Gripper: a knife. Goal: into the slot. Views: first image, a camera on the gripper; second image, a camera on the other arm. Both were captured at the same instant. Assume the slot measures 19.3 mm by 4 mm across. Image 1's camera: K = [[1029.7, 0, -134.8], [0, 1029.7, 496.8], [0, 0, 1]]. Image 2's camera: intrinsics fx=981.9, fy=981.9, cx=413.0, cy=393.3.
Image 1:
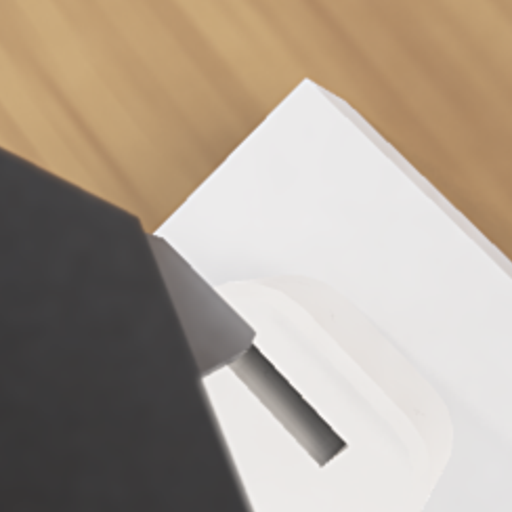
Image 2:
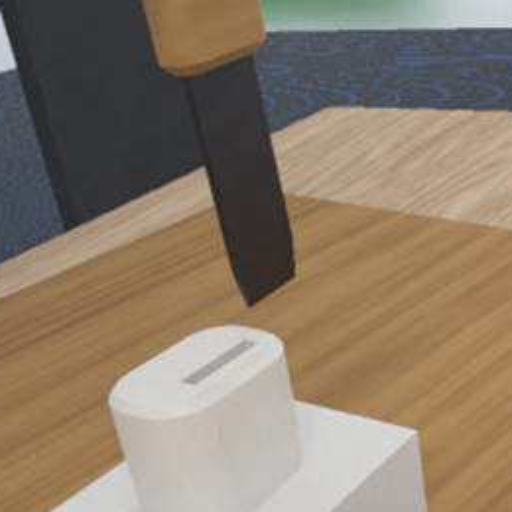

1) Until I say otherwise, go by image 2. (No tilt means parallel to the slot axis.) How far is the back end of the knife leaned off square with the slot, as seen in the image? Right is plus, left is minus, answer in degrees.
-2°
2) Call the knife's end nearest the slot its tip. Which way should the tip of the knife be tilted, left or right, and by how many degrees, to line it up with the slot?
Left, 2 degrees
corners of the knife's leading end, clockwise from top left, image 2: [247, 307], [292, 276], [295, 276], [250, 307]
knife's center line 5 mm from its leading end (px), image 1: [193, 291]
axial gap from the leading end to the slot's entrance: 10.3 mm
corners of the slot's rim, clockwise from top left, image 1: [209, 346], [234, 323], [349, 446], [321, 468]
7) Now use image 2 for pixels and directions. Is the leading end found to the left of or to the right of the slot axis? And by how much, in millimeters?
right, 12.9 mm
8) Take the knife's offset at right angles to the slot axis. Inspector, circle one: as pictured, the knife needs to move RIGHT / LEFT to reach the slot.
Left
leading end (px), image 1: [206, 287]
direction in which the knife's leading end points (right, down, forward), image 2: [0.14, 0.85, 0.50]
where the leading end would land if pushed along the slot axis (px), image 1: [231, 283]
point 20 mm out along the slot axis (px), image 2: [199, 268]
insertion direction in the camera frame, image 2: [0.10, 0.87, 0.49]
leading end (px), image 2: [272, 291]
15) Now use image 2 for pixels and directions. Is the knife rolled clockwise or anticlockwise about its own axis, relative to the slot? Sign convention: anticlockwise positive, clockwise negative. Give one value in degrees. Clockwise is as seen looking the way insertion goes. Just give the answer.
1
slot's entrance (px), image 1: [277, 395]
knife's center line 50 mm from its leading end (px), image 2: [210, 35]
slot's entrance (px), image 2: [220, 361]
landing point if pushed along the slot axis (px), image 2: [280, 337]
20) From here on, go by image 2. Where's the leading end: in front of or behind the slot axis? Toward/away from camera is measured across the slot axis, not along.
behind
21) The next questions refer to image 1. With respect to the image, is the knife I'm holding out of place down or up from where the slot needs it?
up
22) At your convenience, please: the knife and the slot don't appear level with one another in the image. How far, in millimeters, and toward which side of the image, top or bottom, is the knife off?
Toward the top, 12.6 mm
